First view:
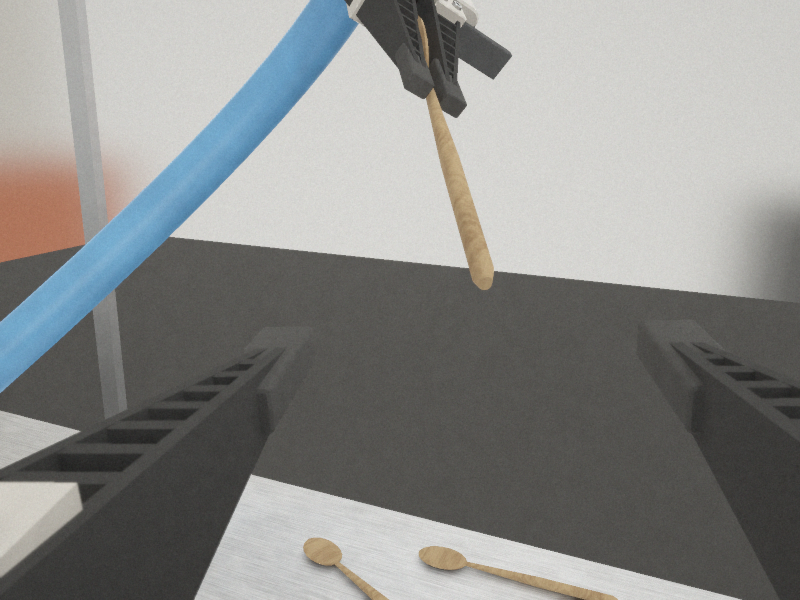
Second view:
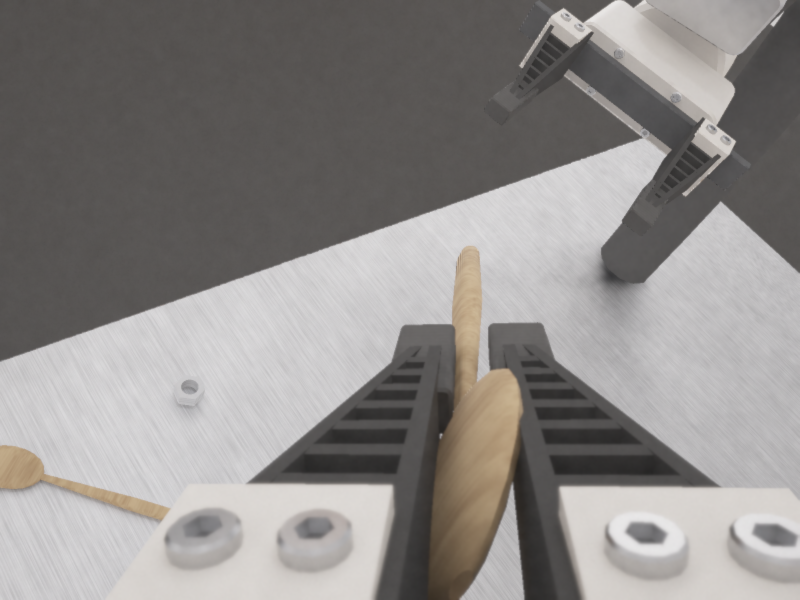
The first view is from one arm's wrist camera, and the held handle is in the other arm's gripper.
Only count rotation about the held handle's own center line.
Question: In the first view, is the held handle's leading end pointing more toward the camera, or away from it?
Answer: toward
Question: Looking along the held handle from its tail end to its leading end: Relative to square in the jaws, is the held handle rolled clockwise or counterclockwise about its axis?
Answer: clockwise
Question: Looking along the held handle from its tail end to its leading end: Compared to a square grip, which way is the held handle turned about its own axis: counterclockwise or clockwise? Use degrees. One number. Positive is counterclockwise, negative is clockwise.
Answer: -29.6
